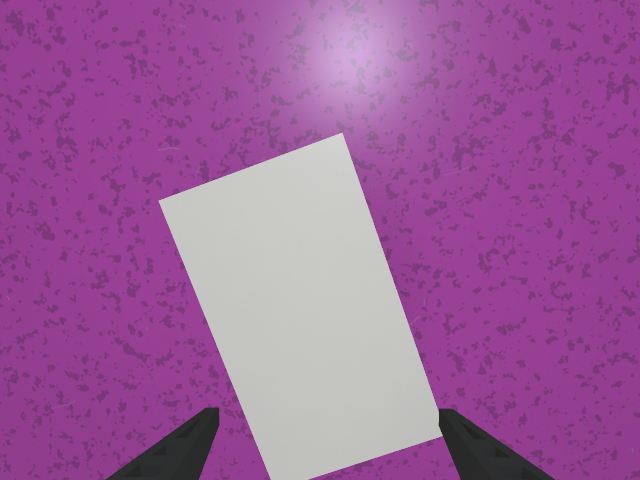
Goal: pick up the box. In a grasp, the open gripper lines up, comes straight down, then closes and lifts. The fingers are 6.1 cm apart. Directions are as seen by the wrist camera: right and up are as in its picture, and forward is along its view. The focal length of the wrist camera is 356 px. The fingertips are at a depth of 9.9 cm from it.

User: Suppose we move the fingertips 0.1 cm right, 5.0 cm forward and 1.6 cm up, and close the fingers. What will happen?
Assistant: A finger hits the box on the way in.

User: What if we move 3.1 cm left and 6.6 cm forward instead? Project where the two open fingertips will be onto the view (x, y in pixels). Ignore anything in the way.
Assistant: (191, 345) and (323, 346)

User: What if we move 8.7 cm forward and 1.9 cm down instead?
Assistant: (266, 370) and (383, 370)

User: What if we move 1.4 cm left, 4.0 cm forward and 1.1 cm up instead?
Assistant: (211, 337) and (367, 337)

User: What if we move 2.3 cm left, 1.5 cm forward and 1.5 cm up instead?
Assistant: (160, 345) and (350, 345)
